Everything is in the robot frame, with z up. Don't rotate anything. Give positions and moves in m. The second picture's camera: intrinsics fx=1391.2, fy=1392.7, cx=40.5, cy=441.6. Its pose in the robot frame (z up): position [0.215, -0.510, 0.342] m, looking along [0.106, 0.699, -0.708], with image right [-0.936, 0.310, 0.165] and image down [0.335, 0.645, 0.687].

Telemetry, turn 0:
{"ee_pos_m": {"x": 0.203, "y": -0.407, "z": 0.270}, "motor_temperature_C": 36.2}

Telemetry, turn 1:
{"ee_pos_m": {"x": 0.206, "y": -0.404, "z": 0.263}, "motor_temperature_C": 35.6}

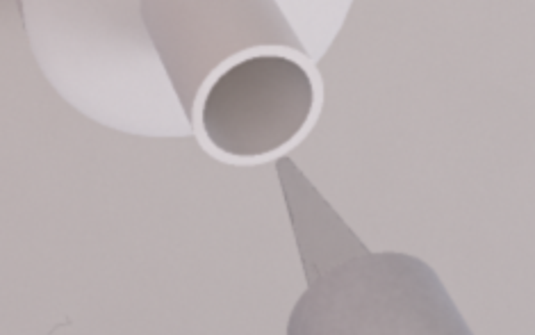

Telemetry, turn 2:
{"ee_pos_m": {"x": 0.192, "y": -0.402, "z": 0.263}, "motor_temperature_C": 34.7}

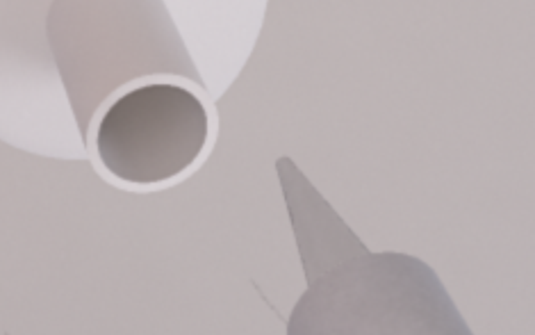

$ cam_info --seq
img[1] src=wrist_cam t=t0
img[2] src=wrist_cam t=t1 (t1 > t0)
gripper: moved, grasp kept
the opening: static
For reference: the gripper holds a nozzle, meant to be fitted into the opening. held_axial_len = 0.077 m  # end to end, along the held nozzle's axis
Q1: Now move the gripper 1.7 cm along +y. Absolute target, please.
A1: {"x": 0.192, "y": -0.385, "z": 0.263}
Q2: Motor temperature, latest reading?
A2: 34.7 C
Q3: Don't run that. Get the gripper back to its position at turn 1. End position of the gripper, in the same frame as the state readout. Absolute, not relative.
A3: {"x": 0.206, "y": -0.404, "z": 0.263}
